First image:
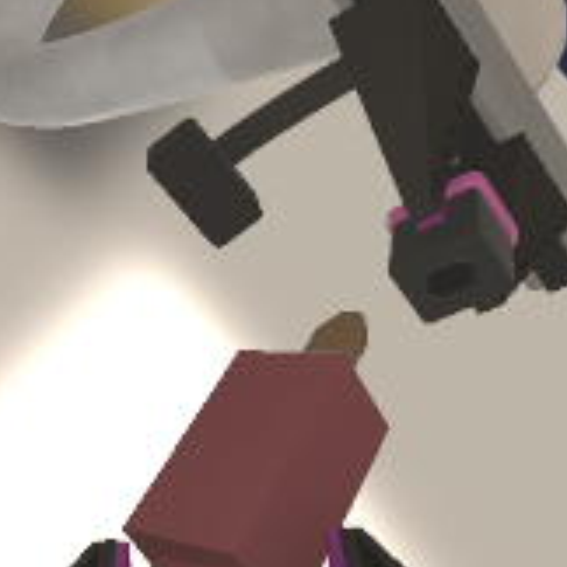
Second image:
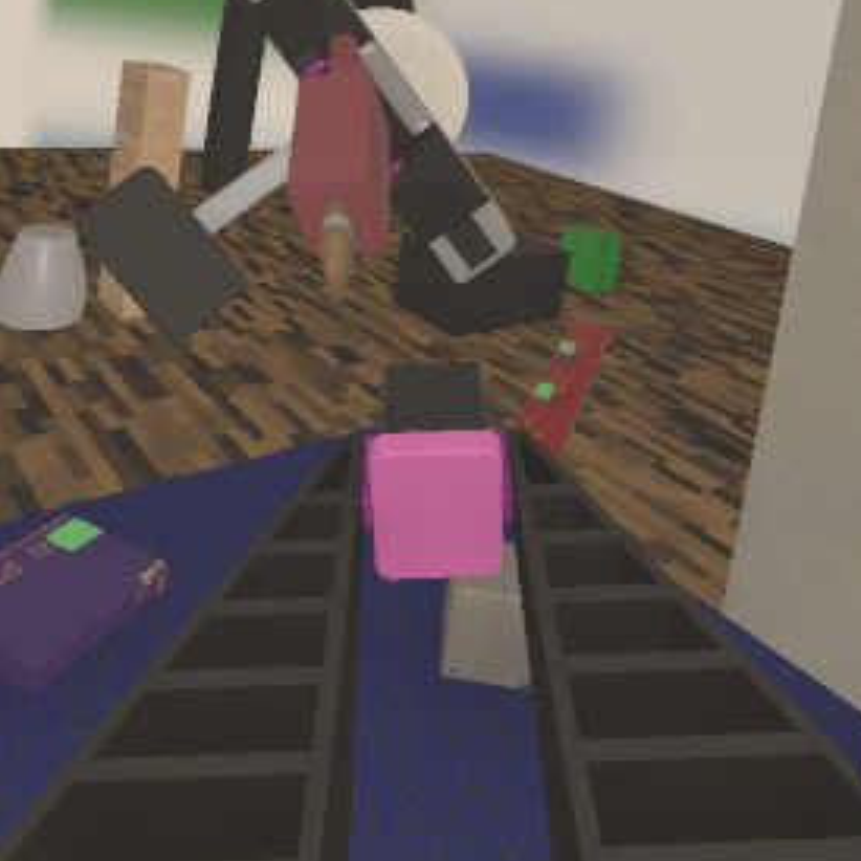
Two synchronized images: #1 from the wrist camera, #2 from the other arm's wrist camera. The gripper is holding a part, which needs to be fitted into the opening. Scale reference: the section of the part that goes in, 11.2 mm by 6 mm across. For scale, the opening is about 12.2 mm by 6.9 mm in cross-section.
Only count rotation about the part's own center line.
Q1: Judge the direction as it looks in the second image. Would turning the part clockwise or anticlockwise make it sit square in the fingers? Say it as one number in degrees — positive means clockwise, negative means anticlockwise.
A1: -31
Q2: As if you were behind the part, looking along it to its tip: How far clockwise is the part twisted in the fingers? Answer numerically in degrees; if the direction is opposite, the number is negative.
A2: -31
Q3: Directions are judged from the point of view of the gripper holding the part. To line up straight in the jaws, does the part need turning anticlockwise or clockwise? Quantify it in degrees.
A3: 31 degrees clockwise
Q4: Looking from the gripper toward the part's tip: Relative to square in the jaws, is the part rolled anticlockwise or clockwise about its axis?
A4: anticlockwise
